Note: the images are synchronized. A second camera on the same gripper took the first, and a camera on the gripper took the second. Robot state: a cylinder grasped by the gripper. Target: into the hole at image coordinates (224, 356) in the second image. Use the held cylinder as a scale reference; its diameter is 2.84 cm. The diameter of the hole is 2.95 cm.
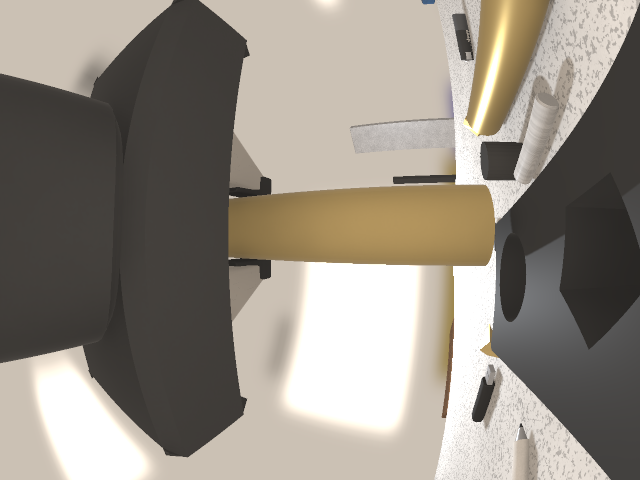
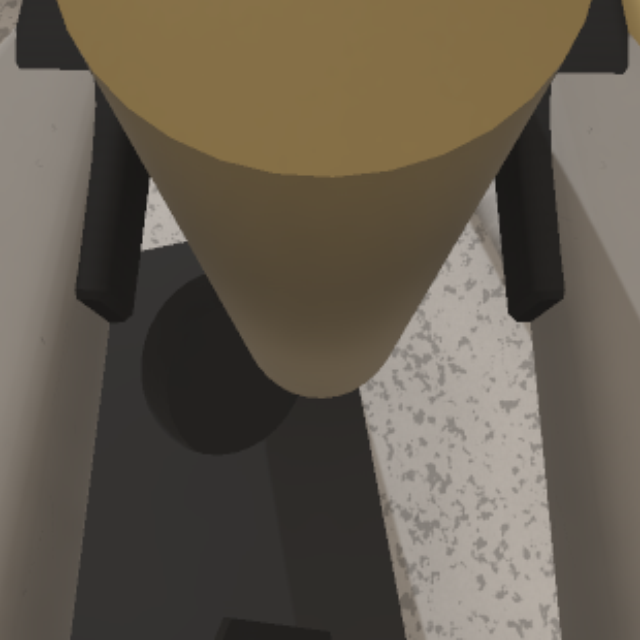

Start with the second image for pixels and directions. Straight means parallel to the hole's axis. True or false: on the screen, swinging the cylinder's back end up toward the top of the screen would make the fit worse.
False
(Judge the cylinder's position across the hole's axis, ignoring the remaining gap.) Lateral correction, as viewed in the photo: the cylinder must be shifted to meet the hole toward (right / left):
Left
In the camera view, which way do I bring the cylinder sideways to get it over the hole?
To the left
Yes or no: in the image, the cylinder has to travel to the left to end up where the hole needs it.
Yes
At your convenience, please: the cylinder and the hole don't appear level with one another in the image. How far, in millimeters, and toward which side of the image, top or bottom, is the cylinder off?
Toward the top, 7.1 mm
